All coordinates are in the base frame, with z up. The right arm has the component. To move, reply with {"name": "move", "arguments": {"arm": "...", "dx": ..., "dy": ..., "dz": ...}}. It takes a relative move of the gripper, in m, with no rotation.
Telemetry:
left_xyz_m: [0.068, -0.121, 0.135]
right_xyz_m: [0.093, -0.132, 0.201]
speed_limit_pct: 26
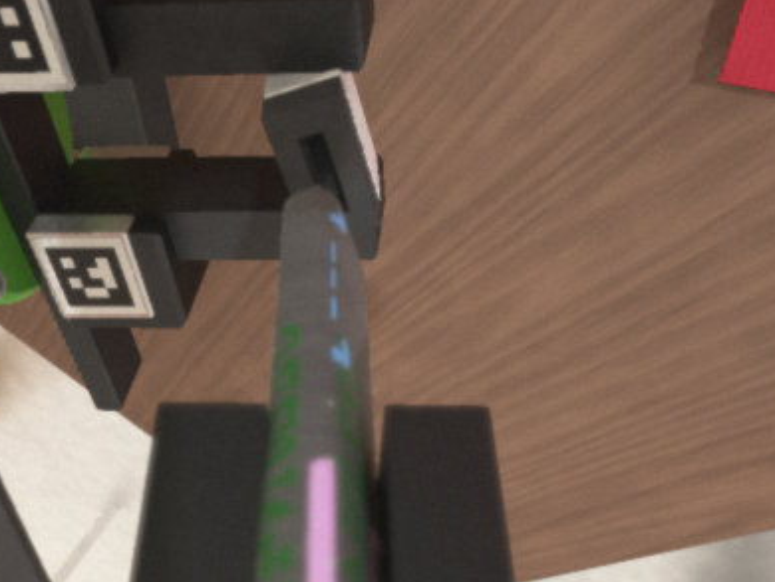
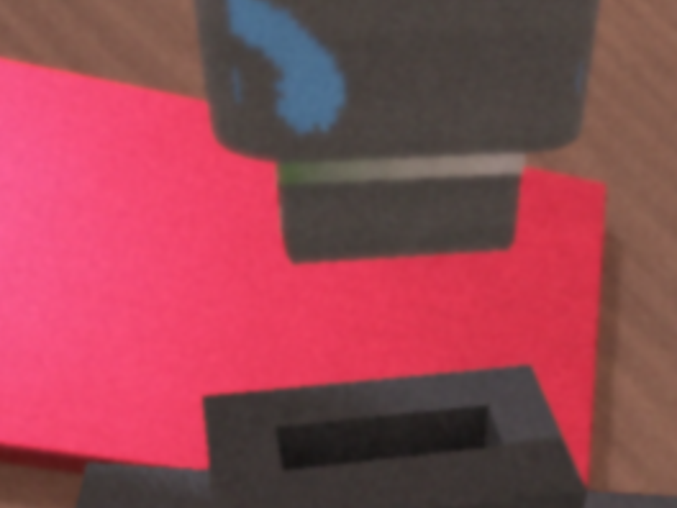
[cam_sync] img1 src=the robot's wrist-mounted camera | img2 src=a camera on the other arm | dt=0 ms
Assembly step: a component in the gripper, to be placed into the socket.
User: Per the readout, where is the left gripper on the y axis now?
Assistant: -0.121 m
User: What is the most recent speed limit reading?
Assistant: 26%
